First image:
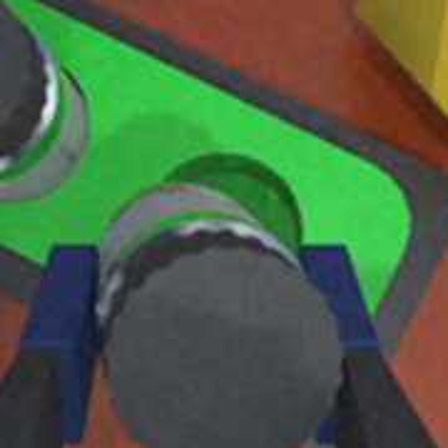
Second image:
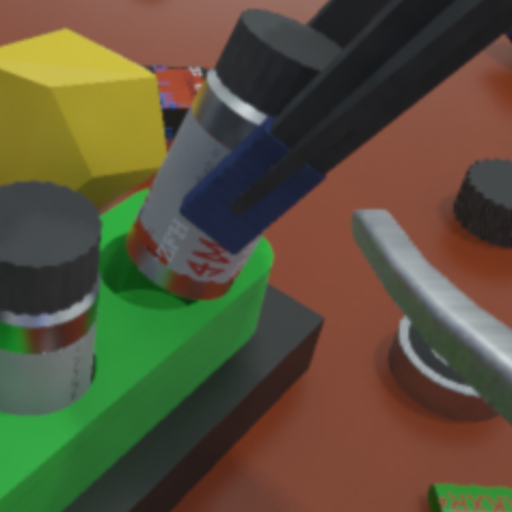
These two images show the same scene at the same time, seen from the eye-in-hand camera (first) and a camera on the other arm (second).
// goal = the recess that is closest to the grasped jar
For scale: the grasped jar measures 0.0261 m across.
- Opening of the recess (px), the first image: (222, 231)
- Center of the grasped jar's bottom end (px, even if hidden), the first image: (178, 257)
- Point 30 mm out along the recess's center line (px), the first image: (217, 209)
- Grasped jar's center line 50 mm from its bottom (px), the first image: (214, 342)
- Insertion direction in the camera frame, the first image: [0.05, 0.09, 0.99]
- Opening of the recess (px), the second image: (156, 267)
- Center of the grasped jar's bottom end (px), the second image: (175, 266)
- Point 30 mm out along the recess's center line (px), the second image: (171, 166)
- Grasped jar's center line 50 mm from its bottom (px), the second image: (278, 79)
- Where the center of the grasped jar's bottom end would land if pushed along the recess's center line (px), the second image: (171, 292)
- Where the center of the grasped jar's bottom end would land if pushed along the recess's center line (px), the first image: (181, 261)
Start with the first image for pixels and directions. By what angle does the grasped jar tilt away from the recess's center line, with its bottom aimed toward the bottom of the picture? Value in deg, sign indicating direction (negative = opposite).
-15.2
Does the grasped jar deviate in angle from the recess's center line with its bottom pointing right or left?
Left
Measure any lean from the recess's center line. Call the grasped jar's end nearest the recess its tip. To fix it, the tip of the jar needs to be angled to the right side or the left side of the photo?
It needs to be angled to the right side.
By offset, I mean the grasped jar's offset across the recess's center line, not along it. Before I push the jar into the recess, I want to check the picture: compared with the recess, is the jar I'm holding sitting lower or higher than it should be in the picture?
lower
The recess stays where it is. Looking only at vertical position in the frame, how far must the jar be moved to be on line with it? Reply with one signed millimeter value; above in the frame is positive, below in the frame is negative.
+5.1 mm
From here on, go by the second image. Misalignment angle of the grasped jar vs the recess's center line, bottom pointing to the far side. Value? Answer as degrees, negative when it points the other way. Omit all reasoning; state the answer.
-7.6
